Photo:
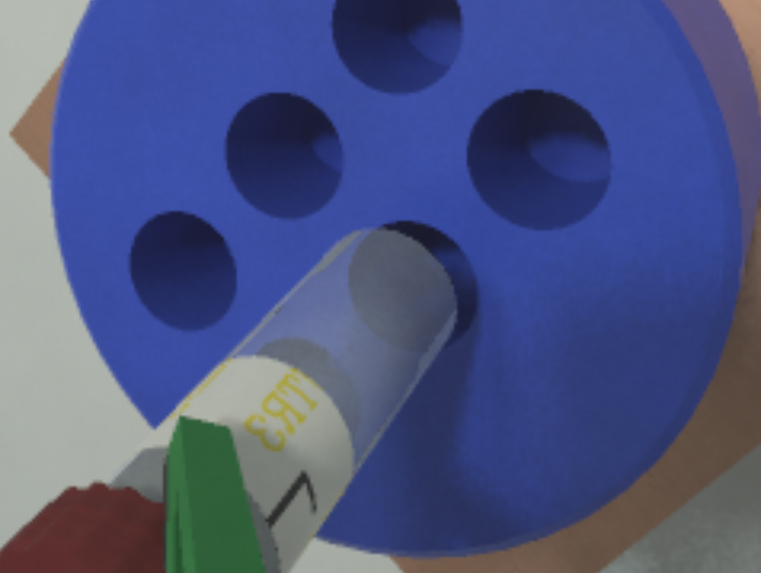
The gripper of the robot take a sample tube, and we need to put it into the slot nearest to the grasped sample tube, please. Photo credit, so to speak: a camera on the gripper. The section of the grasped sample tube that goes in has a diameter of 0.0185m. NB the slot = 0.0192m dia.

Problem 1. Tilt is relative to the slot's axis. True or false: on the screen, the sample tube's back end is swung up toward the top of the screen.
False

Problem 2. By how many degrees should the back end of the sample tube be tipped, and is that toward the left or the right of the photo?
3°, toward the right.

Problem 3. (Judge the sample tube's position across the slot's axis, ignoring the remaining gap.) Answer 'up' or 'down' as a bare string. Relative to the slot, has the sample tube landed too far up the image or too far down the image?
up

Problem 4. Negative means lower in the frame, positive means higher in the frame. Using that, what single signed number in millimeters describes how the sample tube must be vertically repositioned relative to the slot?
-4 mm

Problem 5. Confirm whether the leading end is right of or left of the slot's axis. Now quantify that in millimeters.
Right, 2 mm

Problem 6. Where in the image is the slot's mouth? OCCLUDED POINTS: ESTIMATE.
[411, 286]

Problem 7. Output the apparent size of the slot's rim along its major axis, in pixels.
139 px

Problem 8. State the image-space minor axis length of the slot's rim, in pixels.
121 px

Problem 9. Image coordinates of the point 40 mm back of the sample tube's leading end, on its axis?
[251, 461]

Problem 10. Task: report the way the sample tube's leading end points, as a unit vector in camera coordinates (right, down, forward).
[0.49, -0.27, 0.83]

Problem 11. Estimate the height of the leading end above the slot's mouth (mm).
14 mm

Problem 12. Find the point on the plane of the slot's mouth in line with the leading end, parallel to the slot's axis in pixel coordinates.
[422, 262]
